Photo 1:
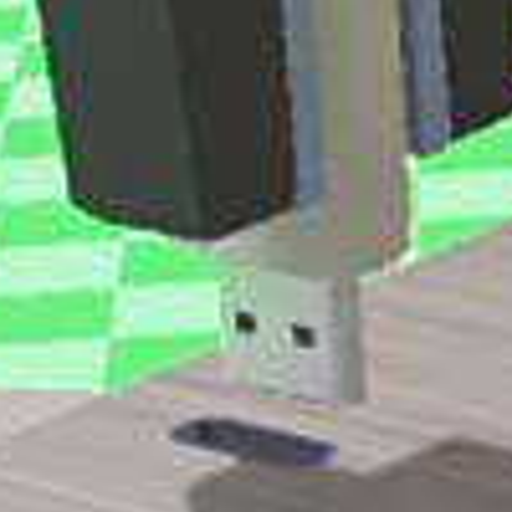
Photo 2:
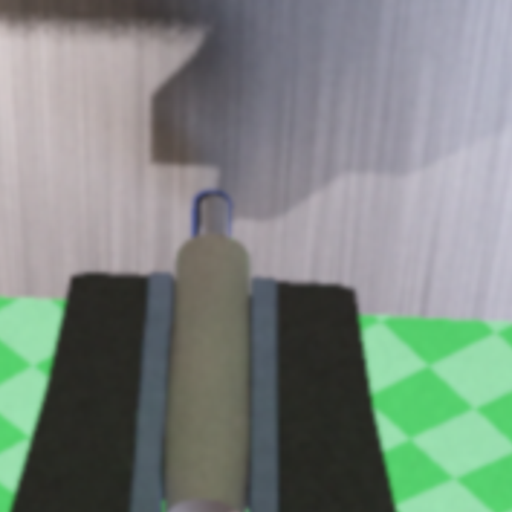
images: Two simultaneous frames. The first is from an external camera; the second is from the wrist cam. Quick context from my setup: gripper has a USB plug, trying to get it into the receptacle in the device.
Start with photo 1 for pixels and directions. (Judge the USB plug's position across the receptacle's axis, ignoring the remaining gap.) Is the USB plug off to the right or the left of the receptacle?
It's off to the right.

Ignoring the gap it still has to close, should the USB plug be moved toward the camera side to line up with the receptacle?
No

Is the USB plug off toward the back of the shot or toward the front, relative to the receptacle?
Toward the front
